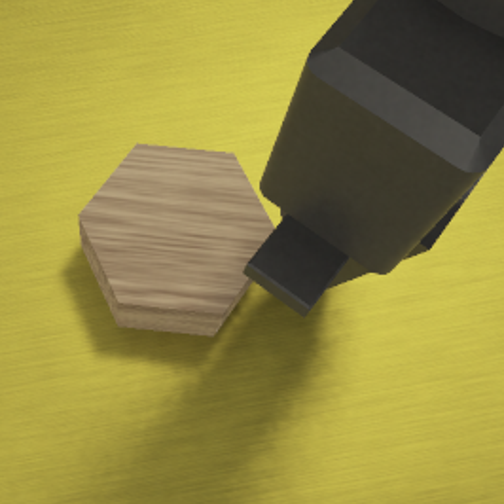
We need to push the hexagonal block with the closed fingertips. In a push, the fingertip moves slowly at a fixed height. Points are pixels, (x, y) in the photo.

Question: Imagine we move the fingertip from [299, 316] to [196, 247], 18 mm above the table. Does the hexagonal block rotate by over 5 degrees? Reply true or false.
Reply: false
